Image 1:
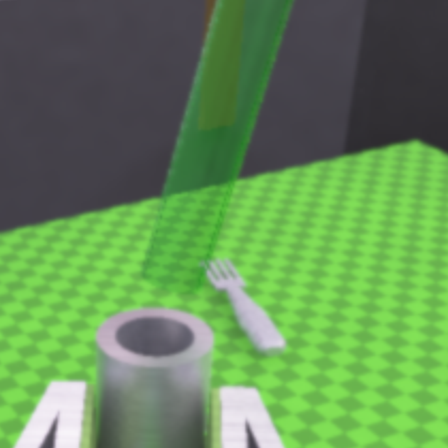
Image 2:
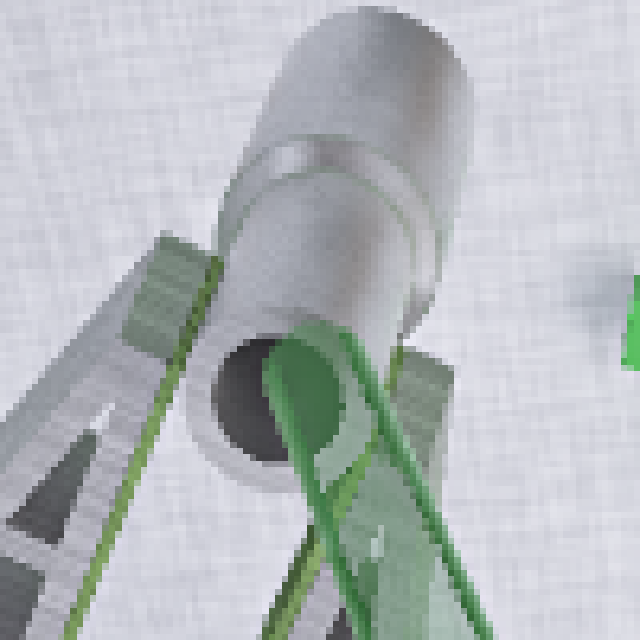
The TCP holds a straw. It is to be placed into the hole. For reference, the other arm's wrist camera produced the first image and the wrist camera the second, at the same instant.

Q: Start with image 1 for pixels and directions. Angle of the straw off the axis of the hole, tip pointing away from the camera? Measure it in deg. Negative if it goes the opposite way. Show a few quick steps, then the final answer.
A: If it were straight, the straw would be seen about 63° from end-on
It's seen about 71° from end-on
Its rear end leans 71 - 63 = 8° farther from the camera, so its tip points closer to the camera
Answer: -8
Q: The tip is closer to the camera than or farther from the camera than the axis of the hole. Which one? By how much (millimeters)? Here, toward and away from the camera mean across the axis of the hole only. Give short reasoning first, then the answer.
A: Image 1: tip at (171, 281), hole at (154, 336)
Image 2: tip at (318, 376), hole at (277, 401)
Let g be the gap along the axis, d the offset away from image 1's camera, and s the offset to the right in image 1
s ≈ 1.9 mm
In image 1 it looks 7.5 mm out along the axis: 0.87 g + 0.5 d = 7.5
In image 2 it looks -2.9 mm out along the axis: 0.4 g - 0.92 d + 0.07 s = -2.9
Solving: g = 5.4 mm, d = 5.6 mm
Answer: farther, 5.6 mm
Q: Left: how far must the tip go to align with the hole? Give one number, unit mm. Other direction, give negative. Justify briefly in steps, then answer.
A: Tip at (171, 281), hole at (154, 336)
Gap along the axis ≈ 5.4 mm
Pushed straight in, it lands at (169, 316)
Its miss has a component of 13.8 px right
Scale that way ≈ 7.36 px/mm
Offset = 13.8 / 7.36 = 1.9 mm
Answer: 1.9
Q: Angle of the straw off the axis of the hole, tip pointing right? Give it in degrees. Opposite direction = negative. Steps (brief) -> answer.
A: Tip at (171, 281)
30 mm back along its center line: (239, 52)
If it were straight, that would be at (182, 51)
The difference has a component of 58.5 px right
At about 8.44 px/mm, that's 58.5 / 8.44 = 6.9 mm
Its rear end leans asin(6.9 / 30) = 13° that way, so its tip points left
Answer: -13
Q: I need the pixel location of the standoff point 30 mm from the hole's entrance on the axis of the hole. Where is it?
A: (163, 112)
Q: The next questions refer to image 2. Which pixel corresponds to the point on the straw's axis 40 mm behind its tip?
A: (403, 585)
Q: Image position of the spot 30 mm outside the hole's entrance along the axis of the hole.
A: (223, 561)
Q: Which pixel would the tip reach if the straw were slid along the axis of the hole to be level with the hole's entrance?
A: (326, 350)
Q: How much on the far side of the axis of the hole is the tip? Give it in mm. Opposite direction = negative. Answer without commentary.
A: -5.4
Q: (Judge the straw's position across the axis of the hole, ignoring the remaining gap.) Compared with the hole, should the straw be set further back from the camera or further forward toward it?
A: Further back
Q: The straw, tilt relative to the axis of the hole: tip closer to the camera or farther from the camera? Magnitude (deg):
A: farther, 6°
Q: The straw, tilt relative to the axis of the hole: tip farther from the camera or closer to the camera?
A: farther
